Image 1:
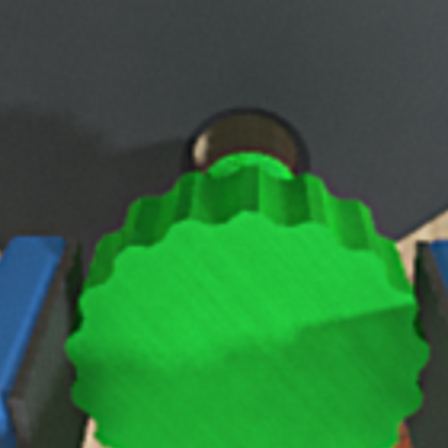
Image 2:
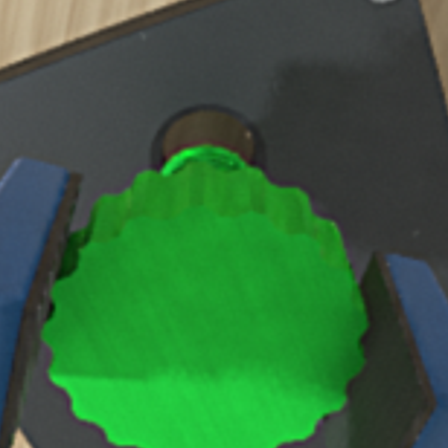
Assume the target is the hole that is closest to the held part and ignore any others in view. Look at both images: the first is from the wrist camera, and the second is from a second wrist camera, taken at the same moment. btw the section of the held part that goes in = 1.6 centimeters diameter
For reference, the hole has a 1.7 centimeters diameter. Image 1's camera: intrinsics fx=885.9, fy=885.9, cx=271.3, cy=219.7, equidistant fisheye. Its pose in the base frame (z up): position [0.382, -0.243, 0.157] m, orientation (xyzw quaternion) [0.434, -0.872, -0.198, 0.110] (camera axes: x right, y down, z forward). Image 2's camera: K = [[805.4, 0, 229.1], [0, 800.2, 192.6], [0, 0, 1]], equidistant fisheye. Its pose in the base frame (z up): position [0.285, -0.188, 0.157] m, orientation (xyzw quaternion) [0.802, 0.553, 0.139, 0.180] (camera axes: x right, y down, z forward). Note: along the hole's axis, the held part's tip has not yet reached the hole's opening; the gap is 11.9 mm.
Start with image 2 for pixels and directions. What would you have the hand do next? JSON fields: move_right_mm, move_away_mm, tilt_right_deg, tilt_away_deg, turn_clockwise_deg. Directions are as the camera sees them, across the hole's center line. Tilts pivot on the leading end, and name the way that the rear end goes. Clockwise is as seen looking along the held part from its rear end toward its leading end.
{"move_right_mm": 0.4, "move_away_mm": 0.1, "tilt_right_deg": 0, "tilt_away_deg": 0, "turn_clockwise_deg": 0}
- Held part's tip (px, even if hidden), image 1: (247, 199)
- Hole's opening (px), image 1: (245, 168)
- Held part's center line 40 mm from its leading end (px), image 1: (247, 354)
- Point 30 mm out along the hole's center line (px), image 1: (244, 258)
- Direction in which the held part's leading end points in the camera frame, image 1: [-0.02, -0.44, 0.90]
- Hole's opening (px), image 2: (208, 159)
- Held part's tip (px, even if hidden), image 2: (206, 187)
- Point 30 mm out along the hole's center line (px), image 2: (208, 242)
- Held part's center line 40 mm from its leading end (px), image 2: (205, 330)
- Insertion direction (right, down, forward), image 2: [-0.03, -0.44, 0.90]
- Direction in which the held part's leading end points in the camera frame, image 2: [-0.02, -0.44, 0.90]
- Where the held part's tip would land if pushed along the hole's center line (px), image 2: (206, 158)
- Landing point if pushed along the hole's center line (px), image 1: (248, 168)
